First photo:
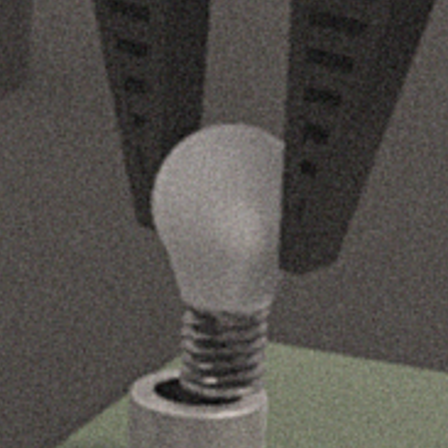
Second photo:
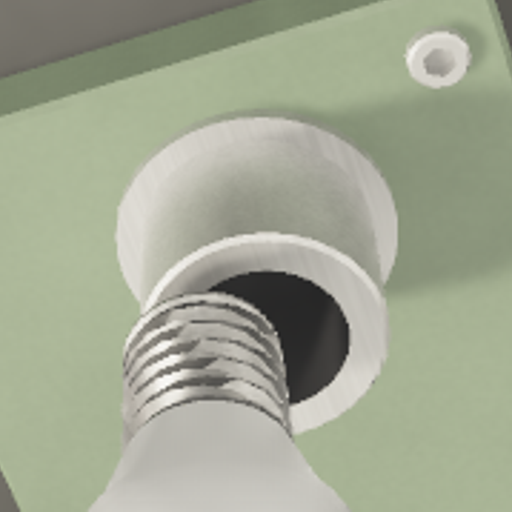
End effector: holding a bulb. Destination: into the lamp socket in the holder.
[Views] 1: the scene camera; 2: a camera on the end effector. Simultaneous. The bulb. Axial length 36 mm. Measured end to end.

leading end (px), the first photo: [222, 385]
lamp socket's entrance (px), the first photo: [198, 391]
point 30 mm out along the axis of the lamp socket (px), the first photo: [210, 179]
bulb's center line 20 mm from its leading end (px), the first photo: [229, 242]
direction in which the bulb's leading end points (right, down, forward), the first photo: [-0.06, 0.98, 0.17]
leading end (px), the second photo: [201, 352]
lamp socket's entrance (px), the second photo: [264, 341]
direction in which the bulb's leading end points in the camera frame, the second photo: [-0.04, -0.42, 0.91]
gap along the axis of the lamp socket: 2.3 mm
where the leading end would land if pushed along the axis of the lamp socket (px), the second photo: [201, 332]
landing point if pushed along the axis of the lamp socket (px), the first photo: [221, 401]
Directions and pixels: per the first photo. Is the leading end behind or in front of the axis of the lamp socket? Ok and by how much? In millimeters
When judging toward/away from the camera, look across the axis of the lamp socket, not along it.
3.7 mm in front
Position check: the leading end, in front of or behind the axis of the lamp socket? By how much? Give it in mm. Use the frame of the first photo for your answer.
3.7 mm in front
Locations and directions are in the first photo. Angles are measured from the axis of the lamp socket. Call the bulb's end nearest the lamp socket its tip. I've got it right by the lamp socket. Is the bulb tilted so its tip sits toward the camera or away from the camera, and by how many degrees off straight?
Tip toward the camera, 2.2°
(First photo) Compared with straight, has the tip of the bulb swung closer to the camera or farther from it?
closer
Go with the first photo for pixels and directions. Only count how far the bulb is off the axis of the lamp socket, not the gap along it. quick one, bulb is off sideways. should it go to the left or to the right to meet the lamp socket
to the left
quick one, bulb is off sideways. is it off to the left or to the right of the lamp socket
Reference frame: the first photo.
to the right
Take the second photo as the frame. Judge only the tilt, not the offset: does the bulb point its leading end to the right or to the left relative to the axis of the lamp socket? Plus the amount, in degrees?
1.5° left
